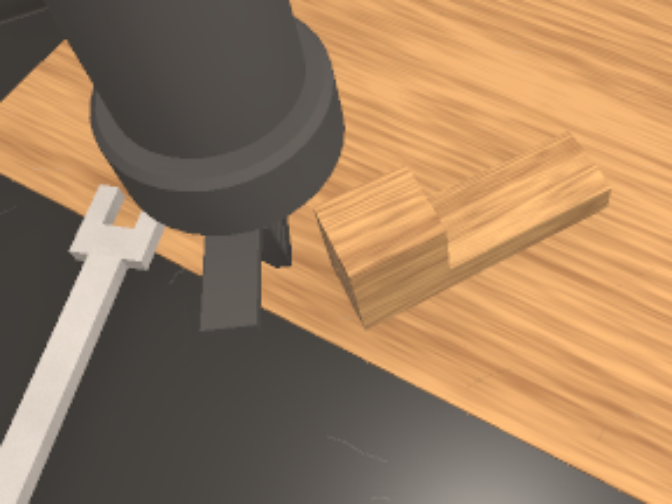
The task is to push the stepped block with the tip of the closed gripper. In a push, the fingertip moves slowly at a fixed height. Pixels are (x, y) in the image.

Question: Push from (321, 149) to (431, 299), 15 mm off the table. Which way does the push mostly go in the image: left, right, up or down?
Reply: down

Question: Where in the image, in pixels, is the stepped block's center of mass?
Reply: (439, 230)

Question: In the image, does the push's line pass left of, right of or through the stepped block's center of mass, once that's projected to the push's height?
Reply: Left of it

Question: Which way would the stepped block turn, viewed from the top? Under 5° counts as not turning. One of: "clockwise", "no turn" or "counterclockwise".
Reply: counterclockwise
